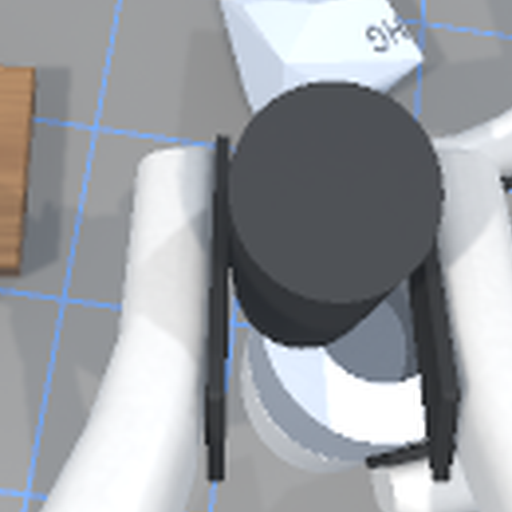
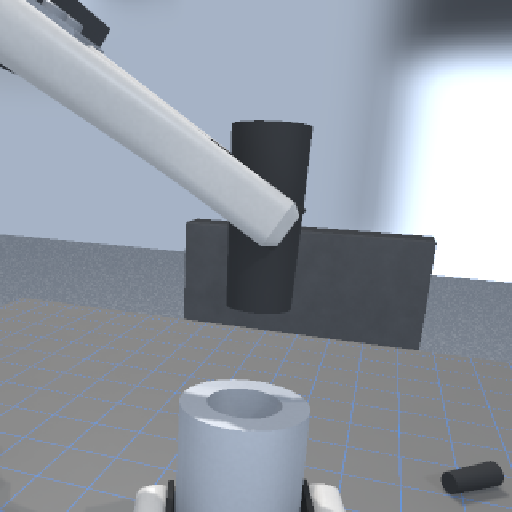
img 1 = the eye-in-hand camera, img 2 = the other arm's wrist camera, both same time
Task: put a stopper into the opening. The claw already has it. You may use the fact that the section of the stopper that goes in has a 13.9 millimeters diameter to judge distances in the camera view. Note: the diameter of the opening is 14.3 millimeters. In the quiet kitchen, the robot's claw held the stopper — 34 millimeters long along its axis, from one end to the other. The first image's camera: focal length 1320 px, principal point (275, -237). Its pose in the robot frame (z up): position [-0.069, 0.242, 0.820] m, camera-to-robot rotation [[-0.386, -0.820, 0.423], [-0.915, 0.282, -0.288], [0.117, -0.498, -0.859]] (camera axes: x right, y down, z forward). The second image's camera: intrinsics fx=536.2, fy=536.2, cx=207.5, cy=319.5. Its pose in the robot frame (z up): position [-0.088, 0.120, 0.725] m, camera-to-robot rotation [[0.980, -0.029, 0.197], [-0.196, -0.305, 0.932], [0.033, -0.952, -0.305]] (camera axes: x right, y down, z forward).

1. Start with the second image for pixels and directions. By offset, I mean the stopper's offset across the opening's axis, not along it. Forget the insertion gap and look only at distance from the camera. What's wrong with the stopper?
Too far from the camera.

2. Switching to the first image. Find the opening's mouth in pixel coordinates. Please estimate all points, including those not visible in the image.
(381, 306)

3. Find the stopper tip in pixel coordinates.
(302, 272)

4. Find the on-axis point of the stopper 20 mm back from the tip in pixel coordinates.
(320, 228)

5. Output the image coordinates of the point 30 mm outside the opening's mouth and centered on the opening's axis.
(425, 251)

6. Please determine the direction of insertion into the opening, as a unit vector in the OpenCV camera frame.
[-0.05, 0.50, 0.86]

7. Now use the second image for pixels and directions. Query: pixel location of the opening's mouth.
(244, 402)

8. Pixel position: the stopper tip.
(258, 306)

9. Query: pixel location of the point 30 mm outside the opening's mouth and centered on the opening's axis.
(255, 243)

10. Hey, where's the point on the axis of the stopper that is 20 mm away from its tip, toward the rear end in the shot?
(266, 203)

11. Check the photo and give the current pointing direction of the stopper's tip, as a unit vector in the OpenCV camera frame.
[-0.05, 0.97, 0.24]

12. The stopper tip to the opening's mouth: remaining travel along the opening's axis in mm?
17 mm

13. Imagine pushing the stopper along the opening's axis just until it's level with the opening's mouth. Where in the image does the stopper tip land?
(252, 386)

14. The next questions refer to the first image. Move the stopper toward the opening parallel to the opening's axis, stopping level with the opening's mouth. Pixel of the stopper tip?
(291, 301)
